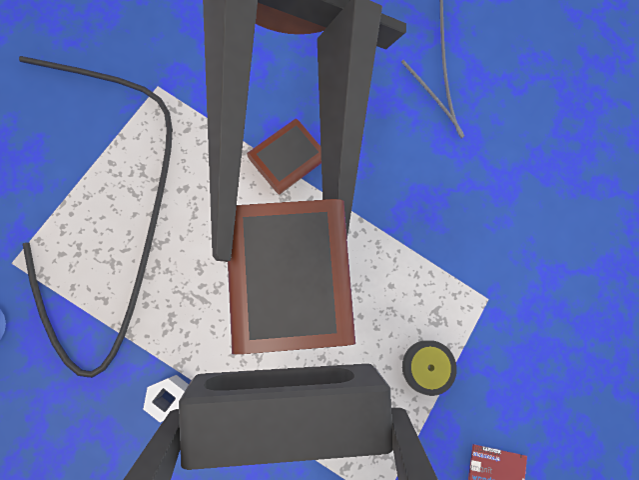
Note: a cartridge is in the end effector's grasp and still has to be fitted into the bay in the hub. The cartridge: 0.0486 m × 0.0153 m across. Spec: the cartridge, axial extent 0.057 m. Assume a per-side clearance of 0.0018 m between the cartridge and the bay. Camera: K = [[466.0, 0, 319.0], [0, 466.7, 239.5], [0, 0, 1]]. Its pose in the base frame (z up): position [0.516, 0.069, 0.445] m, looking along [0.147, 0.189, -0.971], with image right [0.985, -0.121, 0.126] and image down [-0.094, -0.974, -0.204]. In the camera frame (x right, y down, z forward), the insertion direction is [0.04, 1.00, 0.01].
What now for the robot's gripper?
Tilt the cartridge's back end 8 degrees towards the camera, pivoting on its leading end. Move the cartridge 5.6 mm left and 20.0 mm towards the camera. Then push it straight in.

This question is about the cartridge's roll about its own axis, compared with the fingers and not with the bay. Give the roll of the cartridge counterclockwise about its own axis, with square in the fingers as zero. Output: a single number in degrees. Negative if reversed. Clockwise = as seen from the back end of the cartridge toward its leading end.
-25

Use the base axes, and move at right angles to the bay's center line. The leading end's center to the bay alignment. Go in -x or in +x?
-x

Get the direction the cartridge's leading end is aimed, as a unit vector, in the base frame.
[-0.04, -1.00, -0.06]

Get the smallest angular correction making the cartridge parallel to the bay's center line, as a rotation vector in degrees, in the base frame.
[9, 0, -1]

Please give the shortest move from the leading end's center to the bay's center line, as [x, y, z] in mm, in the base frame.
[-7.0, -3.6, 19.2]

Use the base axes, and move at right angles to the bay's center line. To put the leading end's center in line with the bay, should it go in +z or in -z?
+z
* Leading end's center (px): (294, 348)
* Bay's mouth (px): (280, 378)
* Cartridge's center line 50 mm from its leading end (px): (286, 223)
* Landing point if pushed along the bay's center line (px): (294, 362)
